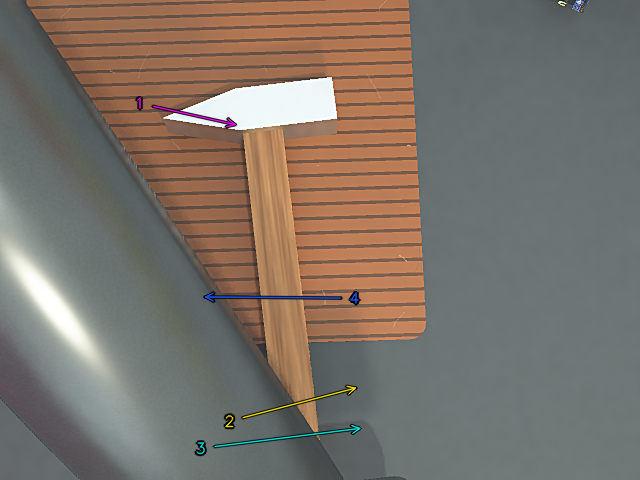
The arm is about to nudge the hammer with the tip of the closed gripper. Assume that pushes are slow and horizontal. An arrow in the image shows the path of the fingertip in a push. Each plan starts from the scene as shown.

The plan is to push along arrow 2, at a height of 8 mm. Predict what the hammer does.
It slides, and turns counterclockwise by about 20° (seen from above).

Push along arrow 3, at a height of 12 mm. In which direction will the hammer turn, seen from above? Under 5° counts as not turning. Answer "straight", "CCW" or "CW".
CCW
